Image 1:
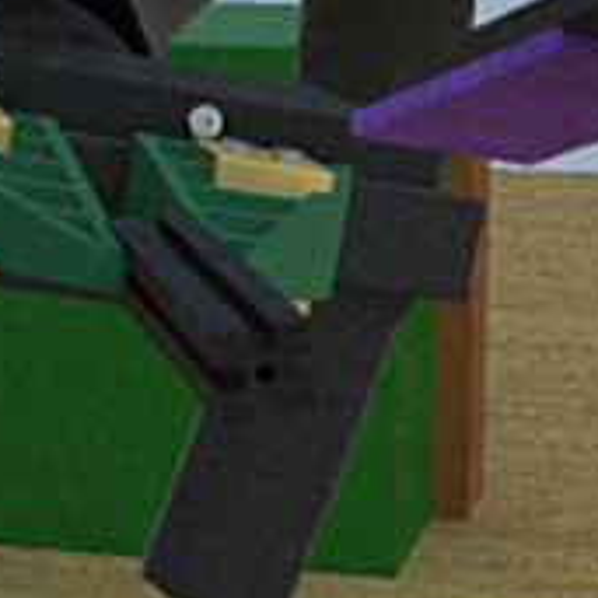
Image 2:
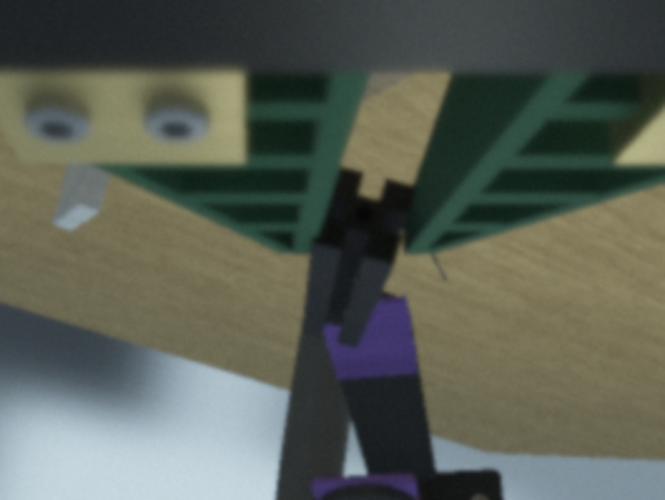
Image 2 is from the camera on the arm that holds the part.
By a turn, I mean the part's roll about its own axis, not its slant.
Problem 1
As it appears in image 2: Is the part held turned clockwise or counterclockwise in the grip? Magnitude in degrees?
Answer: Clockwise, 17°
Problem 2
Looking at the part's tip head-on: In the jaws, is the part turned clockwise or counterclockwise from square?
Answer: Counterclockwise
